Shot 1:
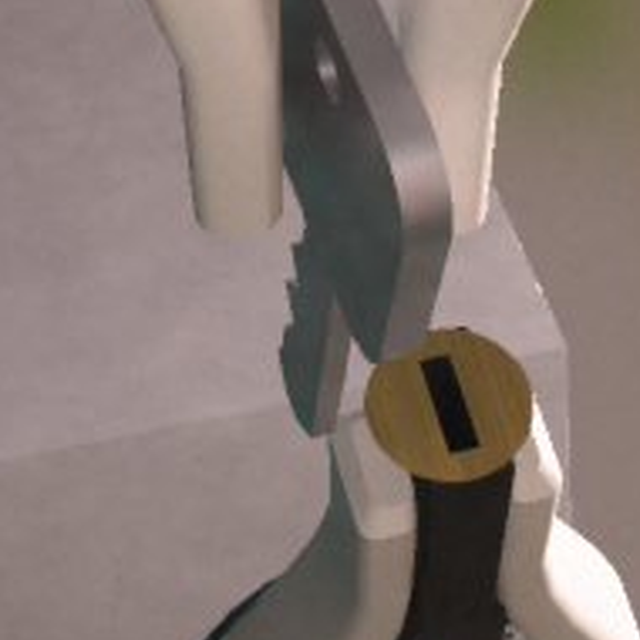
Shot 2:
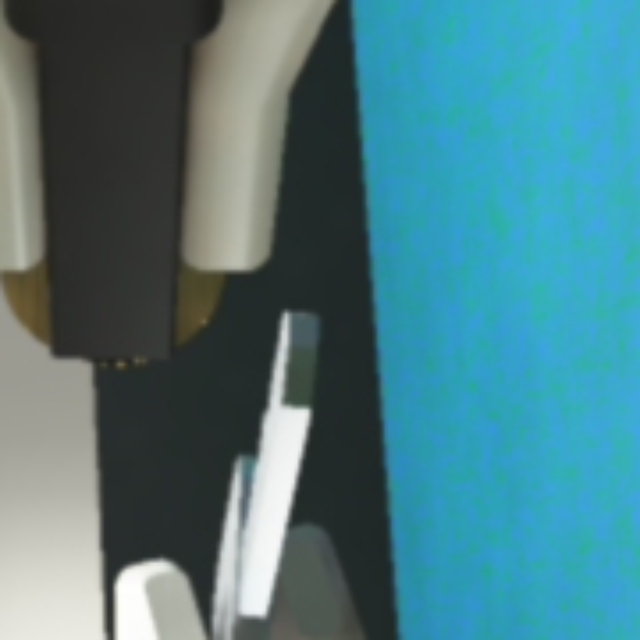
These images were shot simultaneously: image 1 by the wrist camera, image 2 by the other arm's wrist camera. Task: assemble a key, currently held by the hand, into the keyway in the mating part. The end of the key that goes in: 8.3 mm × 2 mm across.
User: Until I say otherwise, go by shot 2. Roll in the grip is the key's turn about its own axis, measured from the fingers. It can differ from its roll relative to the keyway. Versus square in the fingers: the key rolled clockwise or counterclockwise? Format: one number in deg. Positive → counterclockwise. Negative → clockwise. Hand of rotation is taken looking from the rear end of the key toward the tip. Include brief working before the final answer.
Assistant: Across its tip, its midline runs from [287, 329] to [317, 332]
Square in the fingers, that would run from [288, 333] to [316, 328]
So it's rolled about 20° counterclockwise
Final answer: 20
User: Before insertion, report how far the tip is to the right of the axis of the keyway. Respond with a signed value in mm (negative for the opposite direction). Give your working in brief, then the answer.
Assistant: Tip at [302, 331], keyway at [111, 265]
Gap along the axis ≈ 7.5 mm
Pushed straight in, it lands at [311, 271]
Its miss has a component of 199.8 px right
Scale that way ≈ 15.72 px/mm
Offset = 199.8 / 15.72 = 12.7 mm
Final answer: 12.7
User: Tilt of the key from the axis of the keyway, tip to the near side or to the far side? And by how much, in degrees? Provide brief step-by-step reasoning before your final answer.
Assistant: Tip at [302, 331]
30 mm back along its center line: [256, 556]
If it were straight, that would be at [273, 523]
The difference has a component of 34.5 px to the near side
At about 11.85 px/mm, that's 34.5 / 11.85 = 2.9 mm
Its rear end leans asin(2.9 / 30) = 6° that way, so its tip points to the far side
Final answer: 6 degrees to the far side
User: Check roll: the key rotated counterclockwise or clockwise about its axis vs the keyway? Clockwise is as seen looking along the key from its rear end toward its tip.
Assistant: Counterclockwise
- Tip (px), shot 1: [303, 403]
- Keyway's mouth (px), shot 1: [449, 403]
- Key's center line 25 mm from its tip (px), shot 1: [322, 265]
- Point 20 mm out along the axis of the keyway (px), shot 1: [460, 283]
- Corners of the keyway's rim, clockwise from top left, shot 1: [418, 361], [449, 353], [480, 447], [449, 454]
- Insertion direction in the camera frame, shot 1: [0.00, 0.56, 0.83]
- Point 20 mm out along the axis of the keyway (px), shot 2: [111, 412]
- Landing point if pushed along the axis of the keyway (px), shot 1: [304, 444]
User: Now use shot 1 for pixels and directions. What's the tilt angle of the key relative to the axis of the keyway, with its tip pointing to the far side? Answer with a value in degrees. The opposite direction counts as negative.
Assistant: 4
